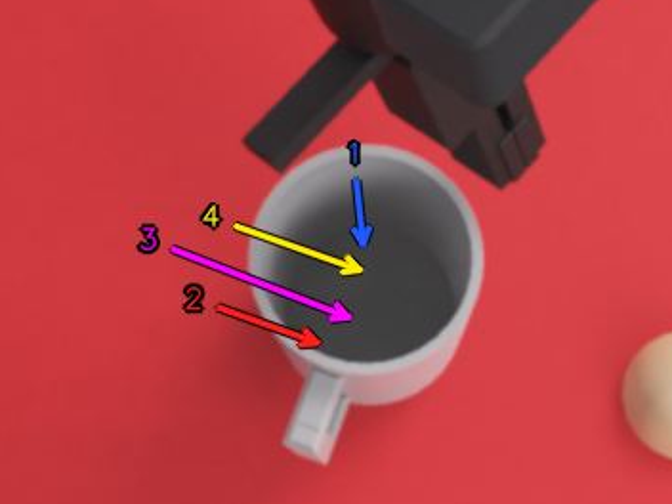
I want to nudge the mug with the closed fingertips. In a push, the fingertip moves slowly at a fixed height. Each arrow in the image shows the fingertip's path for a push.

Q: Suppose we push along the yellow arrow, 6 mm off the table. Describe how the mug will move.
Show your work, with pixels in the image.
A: The push goes from [236, 226] to [359, 270].
In the image, it goes mostly right.
The center of mass is at [363, 306]. Projected to the push's height, it's at [364, 323].
The push's line passes above the center of mass.
Pushing right, above the center of mass, turns it clockwise.
Answer: It slides, and turns clockwise by about 20° (seen from above).
